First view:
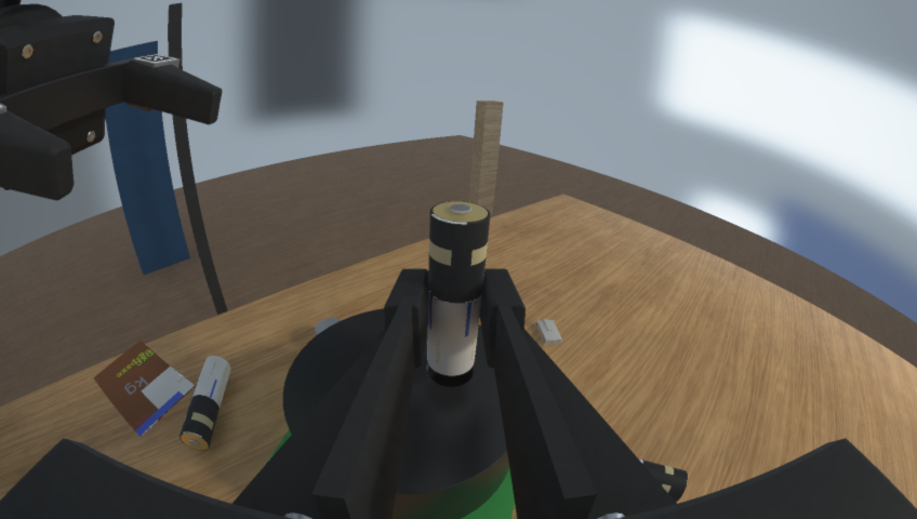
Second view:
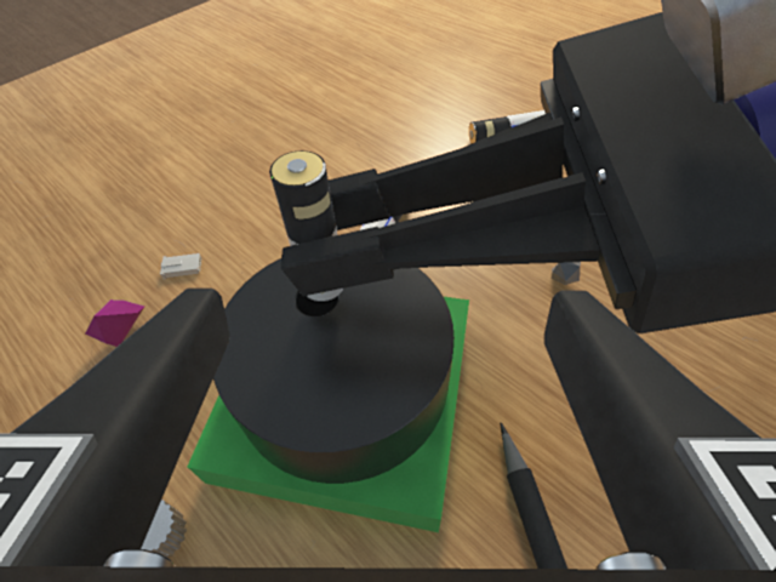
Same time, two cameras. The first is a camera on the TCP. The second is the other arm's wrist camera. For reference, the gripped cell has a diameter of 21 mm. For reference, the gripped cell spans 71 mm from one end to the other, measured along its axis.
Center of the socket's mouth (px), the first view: (450, 369)
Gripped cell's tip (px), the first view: (450, 359)
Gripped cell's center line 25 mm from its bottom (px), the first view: (453, 315)
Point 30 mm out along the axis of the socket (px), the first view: (453, 320)
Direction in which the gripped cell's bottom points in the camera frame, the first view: [-0.05, 0.87, 0.50]
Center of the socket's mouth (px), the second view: (316, 298)
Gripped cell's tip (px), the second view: (323, 283)
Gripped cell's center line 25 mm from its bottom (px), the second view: (315, 248)
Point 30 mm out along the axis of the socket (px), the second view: (306, 258)
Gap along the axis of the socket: 11.9 mm
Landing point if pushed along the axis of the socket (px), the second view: (326, 298)
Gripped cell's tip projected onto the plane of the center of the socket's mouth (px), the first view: (449, 377)

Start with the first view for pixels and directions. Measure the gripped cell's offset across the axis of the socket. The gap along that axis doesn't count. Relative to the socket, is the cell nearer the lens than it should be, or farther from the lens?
Nearer
